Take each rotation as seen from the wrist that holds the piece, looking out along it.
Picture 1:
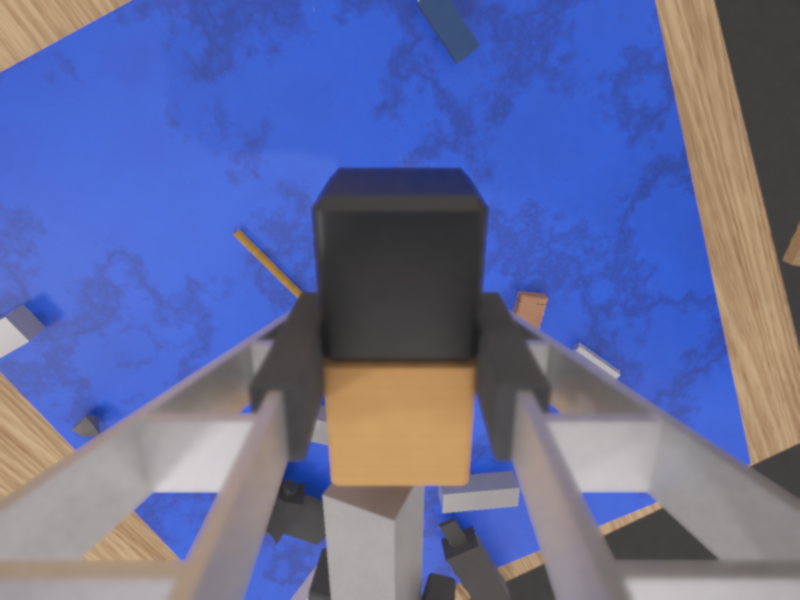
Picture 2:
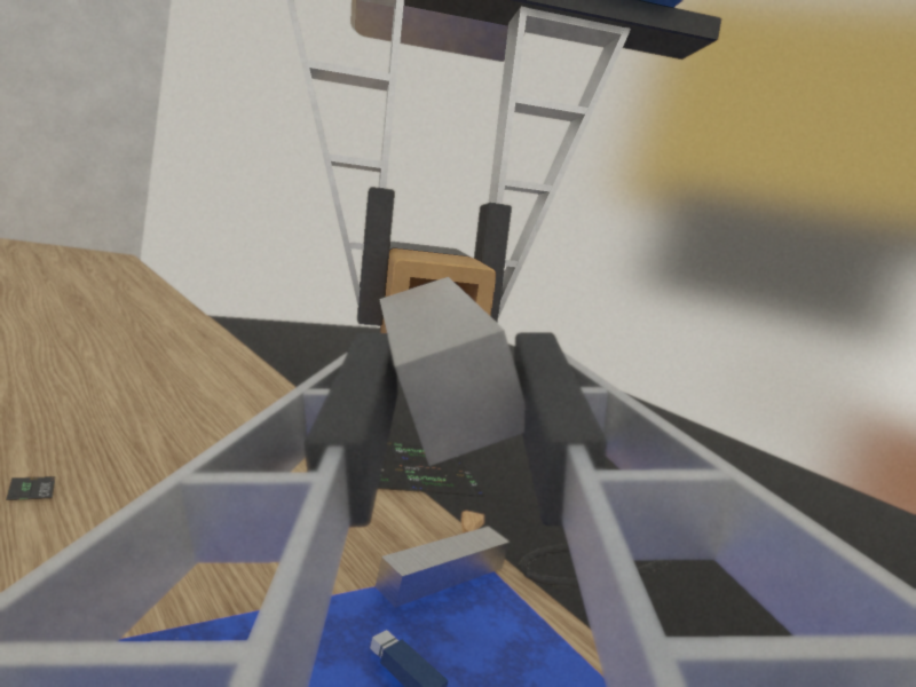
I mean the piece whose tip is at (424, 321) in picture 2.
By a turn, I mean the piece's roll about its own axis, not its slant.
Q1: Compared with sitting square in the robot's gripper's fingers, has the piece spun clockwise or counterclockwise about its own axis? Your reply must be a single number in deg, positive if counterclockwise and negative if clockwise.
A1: 16
